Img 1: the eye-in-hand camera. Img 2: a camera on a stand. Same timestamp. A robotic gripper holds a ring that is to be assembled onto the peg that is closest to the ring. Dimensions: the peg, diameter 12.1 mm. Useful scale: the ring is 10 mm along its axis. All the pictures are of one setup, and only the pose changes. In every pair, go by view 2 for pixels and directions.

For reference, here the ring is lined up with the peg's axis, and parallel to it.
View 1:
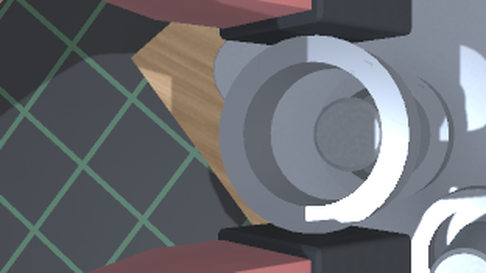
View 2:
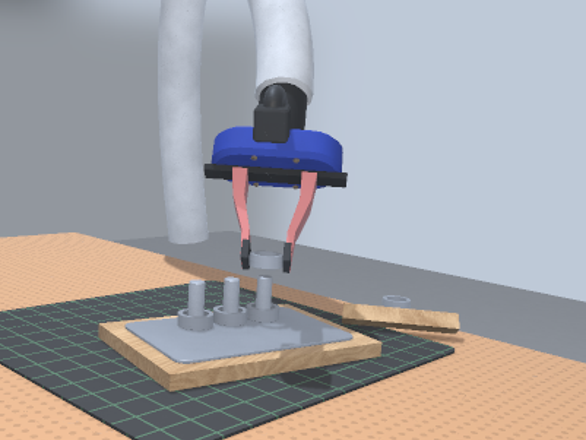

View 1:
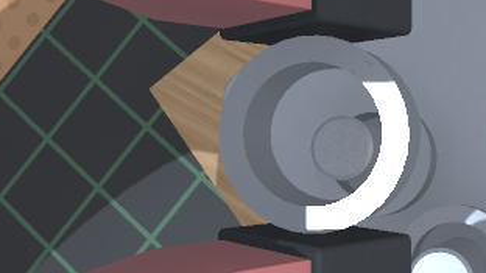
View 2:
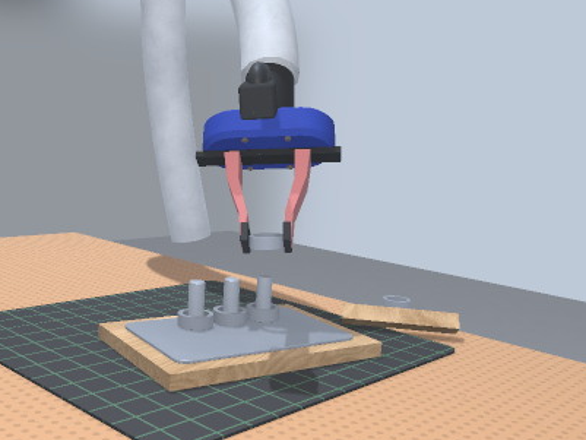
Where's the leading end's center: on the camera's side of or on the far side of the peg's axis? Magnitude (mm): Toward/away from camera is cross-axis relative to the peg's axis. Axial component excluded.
6 mm to the camera's side

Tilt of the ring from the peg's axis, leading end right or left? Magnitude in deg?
5° right

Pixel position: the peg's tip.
(265, 276)

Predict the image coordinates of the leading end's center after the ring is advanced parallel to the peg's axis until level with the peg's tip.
(264, 277)

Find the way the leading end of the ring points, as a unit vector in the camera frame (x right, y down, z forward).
[0.03, 0.98, 0.20]

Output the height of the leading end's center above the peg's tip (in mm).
24

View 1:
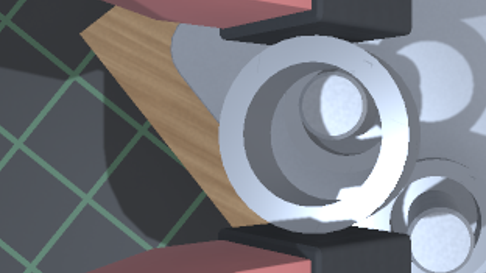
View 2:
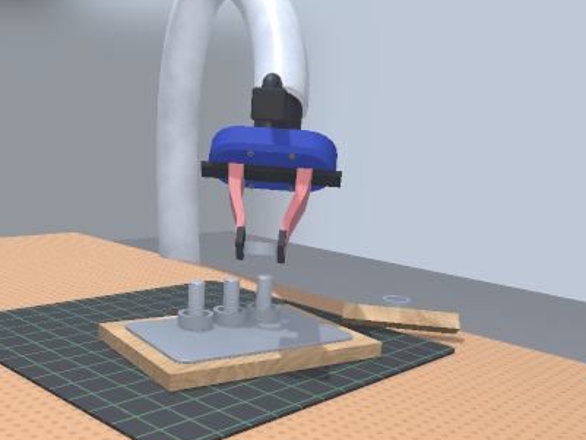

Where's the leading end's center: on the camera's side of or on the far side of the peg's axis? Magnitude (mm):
2 mm to the camera's side

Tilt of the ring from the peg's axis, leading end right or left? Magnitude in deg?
1° left

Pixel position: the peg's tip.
(265, 276)

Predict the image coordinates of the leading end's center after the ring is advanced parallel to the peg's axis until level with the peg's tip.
(258, 276)

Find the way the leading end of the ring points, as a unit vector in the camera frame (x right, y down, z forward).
[-0.09, 1.00, 0.04]

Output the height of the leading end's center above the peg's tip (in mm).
17

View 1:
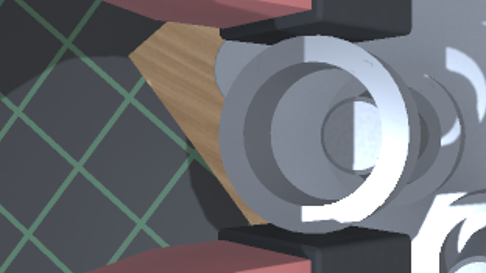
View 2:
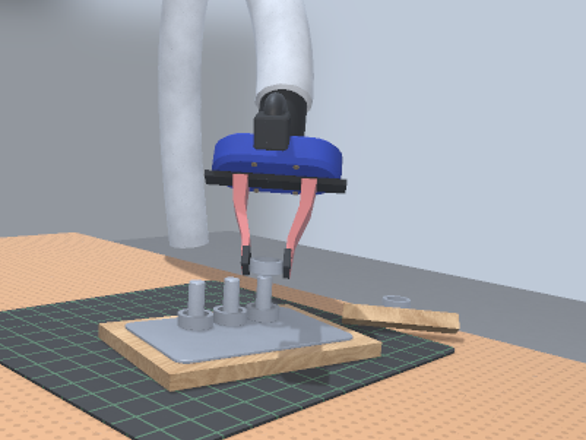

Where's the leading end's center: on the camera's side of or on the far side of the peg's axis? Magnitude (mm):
3 mm to the far side

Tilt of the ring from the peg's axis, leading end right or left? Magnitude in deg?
0°

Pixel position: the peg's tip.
(265, 276)

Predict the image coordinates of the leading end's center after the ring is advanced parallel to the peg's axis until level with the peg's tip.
(265, 275)

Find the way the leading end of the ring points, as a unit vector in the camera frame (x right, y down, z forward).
[-0.06, 0.97, 0.22]

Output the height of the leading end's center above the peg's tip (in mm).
3

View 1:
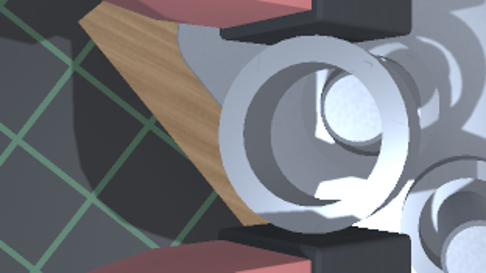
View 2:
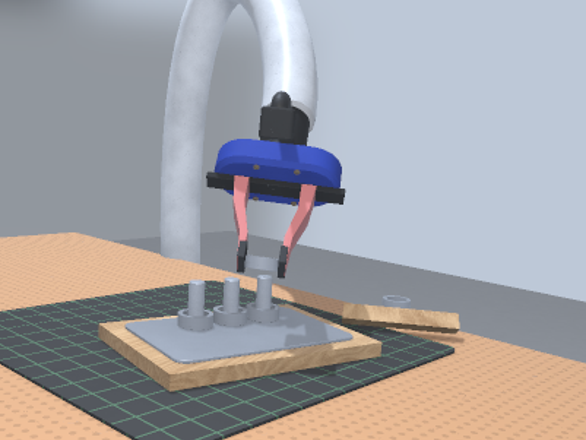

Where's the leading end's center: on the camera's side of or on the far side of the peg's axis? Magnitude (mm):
4 mm to the far side

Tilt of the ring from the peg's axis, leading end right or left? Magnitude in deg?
4° left

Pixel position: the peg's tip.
(265, 276)

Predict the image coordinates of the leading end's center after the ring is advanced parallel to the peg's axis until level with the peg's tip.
(260, 274)

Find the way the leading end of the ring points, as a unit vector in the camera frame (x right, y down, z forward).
[-0.13, 0.99, 0.06]

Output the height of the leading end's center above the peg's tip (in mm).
5
